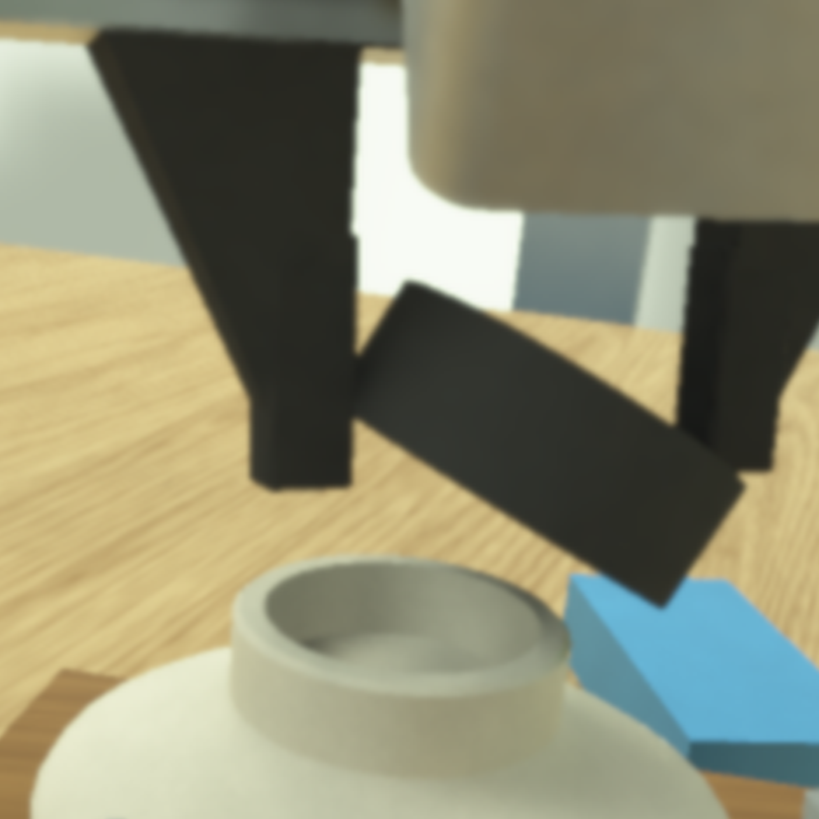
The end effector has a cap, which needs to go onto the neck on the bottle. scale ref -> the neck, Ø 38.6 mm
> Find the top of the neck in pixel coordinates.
(401, 612)
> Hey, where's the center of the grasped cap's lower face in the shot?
(493, 503)
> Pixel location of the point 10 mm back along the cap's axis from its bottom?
(541, 429)
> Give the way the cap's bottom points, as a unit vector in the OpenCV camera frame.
[-0.53, 0.84, 0.14]
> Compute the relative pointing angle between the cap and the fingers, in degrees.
30.9
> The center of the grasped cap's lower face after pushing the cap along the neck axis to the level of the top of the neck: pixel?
(480, 602)
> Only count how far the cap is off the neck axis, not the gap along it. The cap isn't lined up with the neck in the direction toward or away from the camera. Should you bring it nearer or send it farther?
Nearer
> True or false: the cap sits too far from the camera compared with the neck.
True
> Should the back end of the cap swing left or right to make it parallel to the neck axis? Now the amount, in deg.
26.2° left
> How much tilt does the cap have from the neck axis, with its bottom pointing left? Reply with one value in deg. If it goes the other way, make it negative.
26.2
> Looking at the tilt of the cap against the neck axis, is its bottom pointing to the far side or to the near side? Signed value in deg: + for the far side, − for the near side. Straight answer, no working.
-15.6
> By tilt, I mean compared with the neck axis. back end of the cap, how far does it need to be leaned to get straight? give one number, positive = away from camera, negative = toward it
-15.6°
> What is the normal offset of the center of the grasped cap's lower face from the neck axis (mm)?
10.7
